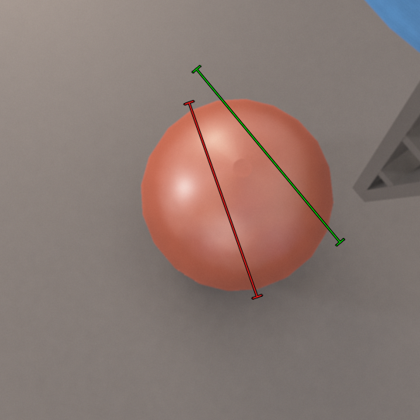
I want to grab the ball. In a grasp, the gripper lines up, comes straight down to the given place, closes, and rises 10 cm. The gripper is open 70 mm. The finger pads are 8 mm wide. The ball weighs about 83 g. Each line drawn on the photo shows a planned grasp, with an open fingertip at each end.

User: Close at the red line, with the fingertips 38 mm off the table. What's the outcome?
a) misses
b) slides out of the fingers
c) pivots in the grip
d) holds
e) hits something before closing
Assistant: d
